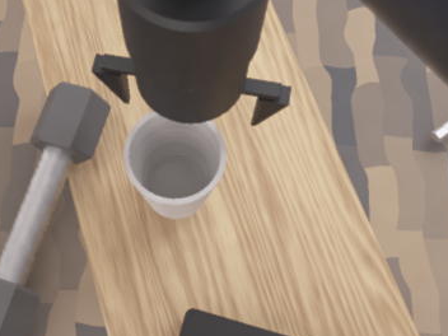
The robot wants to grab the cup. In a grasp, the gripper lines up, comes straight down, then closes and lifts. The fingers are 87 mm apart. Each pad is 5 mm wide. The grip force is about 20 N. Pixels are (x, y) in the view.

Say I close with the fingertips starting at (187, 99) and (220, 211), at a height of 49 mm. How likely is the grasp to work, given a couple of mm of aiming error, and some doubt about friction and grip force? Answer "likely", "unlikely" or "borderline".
borderline
